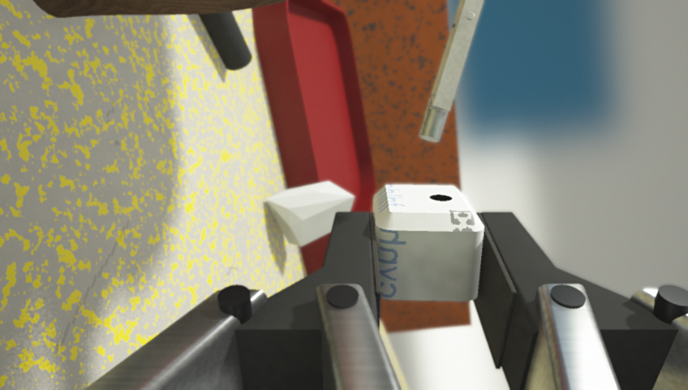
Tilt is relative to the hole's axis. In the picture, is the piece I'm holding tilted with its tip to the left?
Yes

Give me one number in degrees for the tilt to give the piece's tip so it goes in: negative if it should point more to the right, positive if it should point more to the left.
-13°

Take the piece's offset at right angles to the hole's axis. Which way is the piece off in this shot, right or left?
It's off to the left.

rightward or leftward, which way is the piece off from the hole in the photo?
leftward

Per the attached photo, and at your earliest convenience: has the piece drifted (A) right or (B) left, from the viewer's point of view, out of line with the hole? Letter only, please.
B

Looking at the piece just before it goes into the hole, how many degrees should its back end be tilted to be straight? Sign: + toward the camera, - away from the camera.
+24°
